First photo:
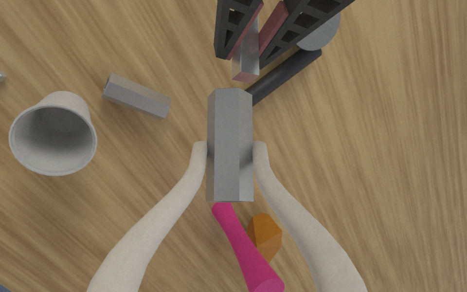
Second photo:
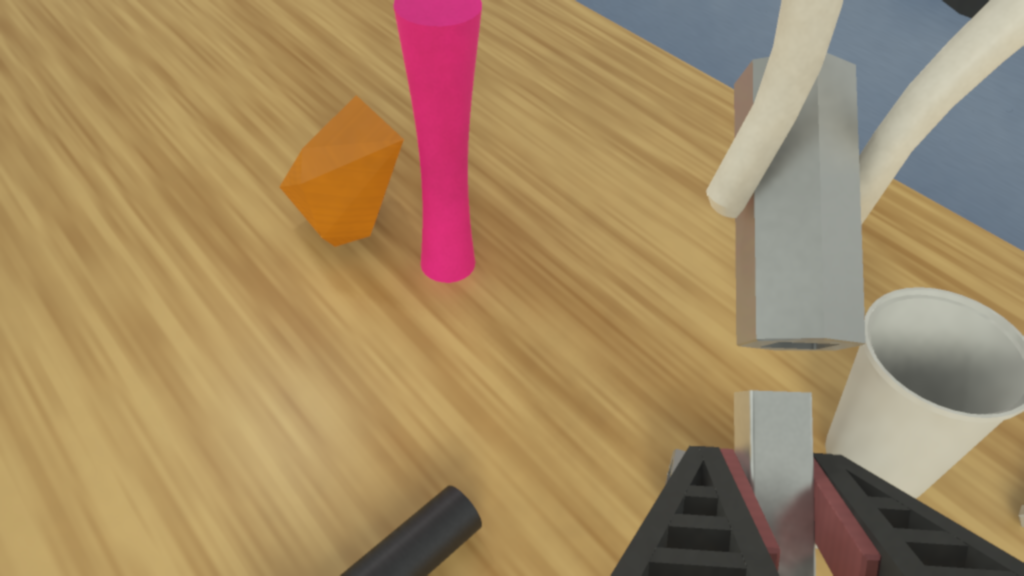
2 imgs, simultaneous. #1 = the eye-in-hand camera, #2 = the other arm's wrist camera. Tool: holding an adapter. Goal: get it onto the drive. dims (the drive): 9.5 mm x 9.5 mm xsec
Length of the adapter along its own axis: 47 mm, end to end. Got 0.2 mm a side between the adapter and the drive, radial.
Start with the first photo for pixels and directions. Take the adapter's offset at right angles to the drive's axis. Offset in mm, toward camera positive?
-1 mm
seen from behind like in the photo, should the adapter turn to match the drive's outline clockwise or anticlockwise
clockwise
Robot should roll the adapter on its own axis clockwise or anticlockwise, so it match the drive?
clockwise
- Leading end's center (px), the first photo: (229, 95)
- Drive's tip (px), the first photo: (245, 77)
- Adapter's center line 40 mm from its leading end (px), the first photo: (229, 185)
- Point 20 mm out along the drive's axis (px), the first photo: (245, 120)
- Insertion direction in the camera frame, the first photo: [0.00, -0.98, 0.21]
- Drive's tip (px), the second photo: (771, 392)
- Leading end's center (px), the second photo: (798, 345)
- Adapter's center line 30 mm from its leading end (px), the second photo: (794, 168)
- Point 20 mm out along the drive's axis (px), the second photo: (769, 267)
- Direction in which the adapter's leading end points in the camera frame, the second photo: [-0.04, 0.99, -0.16]
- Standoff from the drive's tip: 8 mm
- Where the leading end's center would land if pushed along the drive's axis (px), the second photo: (799, 394)
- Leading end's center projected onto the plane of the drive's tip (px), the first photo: (229, 78)
